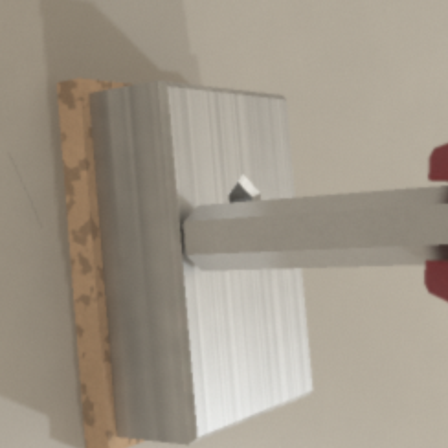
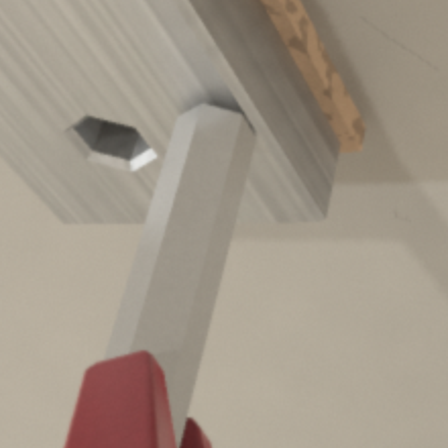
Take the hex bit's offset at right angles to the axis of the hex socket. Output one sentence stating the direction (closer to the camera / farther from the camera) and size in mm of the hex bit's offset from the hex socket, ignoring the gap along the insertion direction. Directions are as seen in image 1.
The hex bit is 16.4 mm closer to the camera.
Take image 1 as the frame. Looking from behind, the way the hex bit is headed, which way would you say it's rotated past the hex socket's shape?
Clockwise.
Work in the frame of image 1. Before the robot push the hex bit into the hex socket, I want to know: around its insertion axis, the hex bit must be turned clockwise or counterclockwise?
Counterclockwise
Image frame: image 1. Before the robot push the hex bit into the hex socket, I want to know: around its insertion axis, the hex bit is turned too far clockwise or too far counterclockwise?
Too far clockwise
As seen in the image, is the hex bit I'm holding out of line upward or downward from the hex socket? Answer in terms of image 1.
downward
